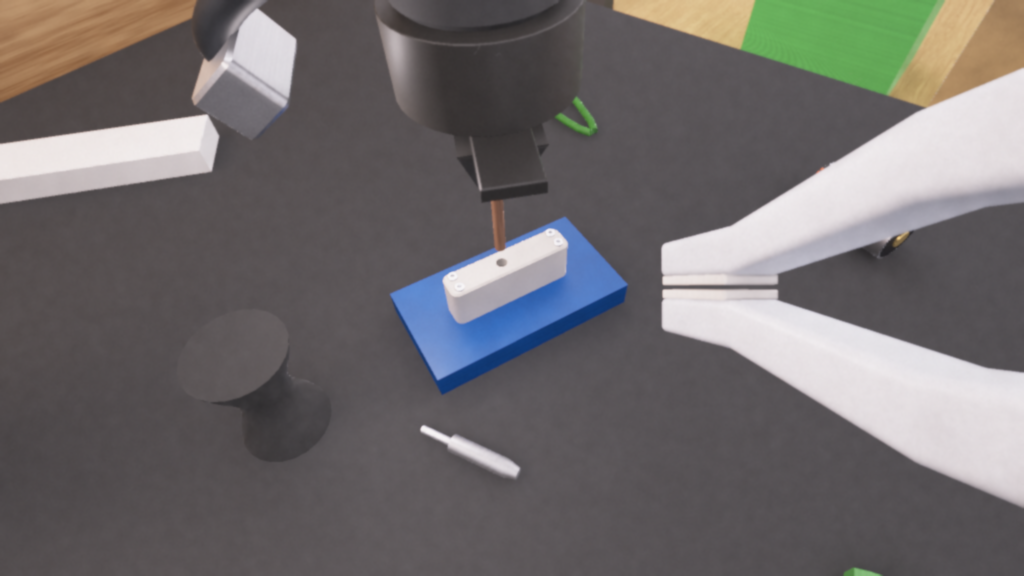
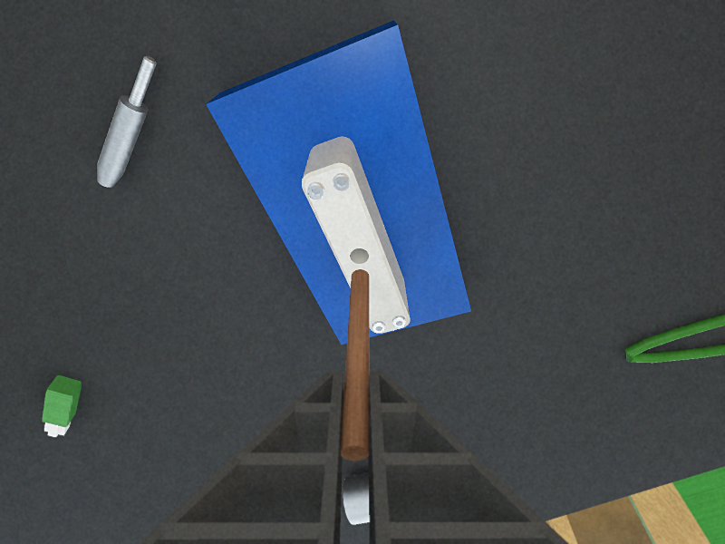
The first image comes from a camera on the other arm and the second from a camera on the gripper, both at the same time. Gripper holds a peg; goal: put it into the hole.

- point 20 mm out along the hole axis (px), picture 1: (499, 237)
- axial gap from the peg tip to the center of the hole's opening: 12 mm
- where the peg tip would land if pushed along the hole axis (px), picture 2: (360, 256)
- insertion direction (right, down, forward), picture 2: [-0.01, -0.60, 0.80]
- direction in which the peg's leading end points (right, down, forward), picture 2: [0.01, -0.60, 0.80]
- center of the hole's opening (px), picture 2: (359, 256)
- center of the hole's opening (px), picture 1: (501, 262)

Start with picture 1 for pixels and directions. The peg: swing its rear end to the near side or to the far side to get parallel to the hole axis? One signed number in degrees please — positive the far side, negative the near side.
1
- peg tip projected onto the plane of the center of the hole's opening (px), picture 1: (501, 262)
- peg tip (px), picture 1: (500, 247)
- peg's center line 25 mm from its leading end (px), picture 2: (358, 332)
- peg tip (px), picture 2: (360, 276)
